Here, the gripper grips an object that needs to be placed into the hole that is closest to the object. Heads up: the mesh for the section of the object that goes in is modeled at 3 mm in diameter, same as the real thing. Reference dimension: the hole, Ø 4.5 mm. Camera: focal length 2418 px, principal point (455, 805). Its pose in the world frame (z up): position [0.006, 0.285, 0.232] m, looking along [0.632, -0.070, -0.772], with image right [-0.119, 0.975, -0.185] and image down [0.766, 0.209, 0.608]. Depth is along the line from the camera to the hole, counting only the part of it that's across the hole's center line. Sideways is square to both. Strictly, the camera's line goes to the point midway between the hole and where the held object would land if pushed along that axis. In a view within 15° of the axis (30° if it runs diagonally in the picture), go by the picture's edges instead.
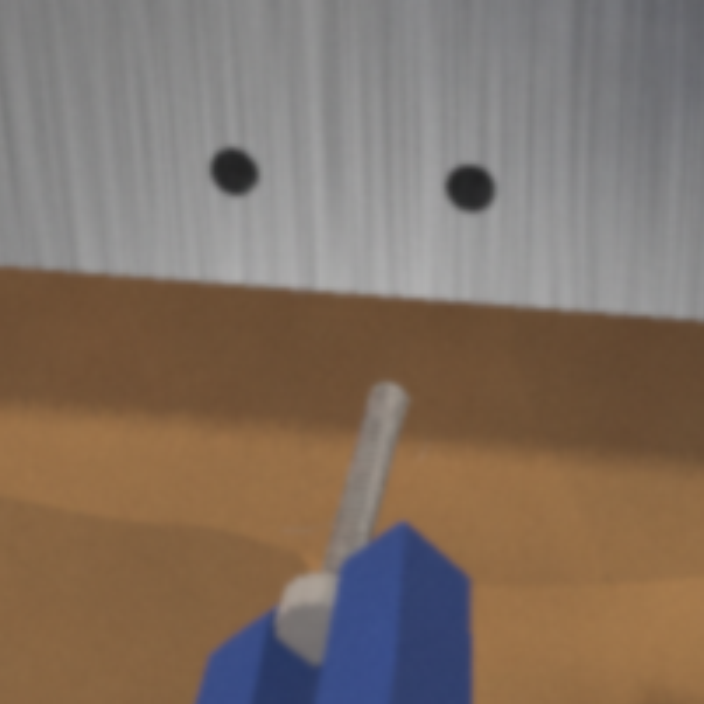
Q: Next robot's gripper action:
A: Swing the object's tail end 6° left and 15° to the near side, pivoting on its tip. Move the object 0.7 mm left. Then guide it straight in.

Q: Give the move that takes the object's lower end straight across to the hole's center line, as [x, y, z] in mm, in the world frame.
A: [0.0, -0.7, 0.0]

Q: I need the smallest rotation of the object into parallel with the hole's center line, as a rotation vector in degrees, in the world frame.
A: [2, -16, 0]

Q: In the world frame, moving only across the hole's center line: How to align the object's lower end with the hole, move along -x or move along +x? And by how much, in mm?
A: 0.0 mm

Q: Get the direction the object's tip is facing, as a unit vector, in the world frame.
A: [-0.28, -0.04, -0.96]
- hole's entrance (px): (470, 188)
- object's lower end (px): (389, 395)
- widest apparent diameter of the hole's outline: 52 px
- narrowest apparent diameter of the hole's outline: 47 px
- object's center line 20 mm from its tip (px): (335, 594)
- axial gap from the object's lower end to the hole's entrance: 37.9 mm
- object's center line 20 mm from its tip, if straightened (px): (330, 532)
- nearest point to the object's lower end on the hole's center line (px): (380, 393)
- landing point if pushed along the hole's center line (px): (478, 190)
